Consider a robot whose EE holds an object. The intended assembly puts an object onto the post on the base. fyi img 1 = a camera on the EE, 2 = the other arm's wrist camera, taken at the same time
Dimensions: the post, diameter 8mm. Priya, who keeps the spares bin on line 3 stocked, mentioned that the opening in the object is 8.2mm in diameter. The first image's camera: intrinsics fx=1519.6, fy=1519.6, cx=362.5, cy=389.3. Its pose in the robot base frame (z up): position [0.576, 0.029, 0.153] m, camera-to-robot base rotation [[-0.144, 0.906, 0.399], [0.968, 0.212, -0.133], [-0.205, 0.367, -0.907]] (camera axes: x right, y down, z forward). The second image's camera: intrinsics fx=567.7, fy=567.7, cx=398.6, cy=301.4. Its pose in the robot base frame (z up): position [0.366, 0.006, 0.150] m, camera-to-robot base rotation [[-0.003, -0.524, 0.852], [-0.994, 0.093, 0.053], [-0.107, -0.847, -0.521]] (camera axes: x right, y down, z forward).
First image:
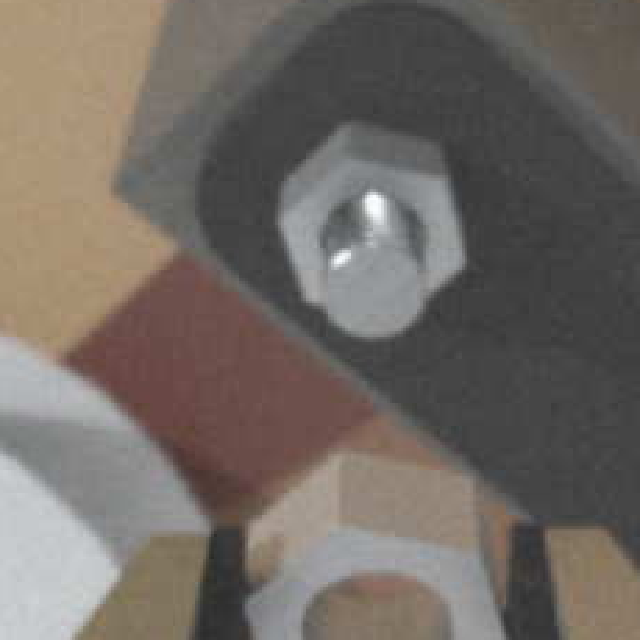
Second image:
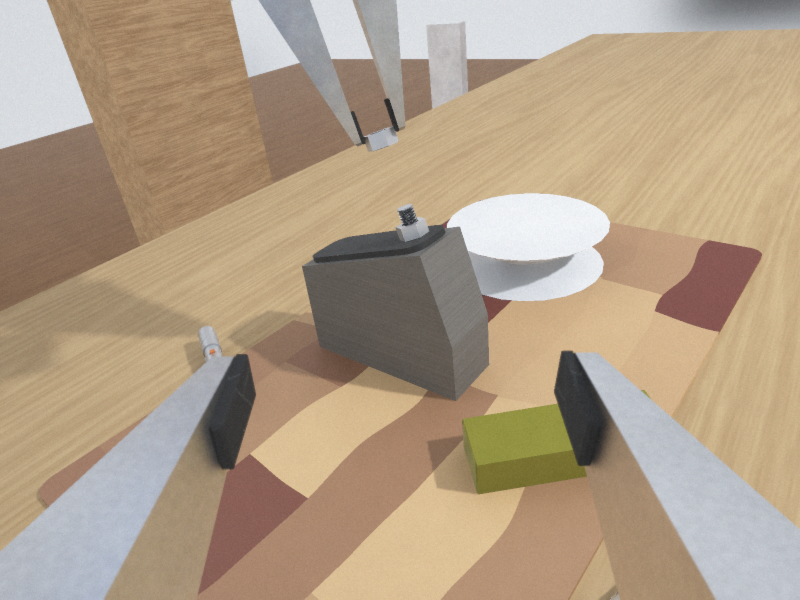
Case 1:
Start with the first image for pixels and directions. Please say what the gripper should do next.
It's lined up and straight, so guide it straight on.
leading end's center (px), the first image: (376,548)
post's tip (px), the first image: (373,294)
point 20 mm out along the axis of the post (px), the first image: (375,458)
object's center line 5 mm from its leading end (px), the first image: (377,607)
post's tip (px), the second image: (404,206)
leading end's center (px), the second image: (383,146)
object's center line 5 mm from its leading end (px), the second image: (379,135)
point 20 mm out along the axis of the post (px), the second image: (389,165)
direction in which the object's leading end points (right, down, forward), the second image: [0.33, 0.88, 0.34]
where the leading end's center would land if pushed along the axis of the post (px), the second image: (404,206)
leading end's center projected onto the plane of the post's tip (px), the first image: (373,294)
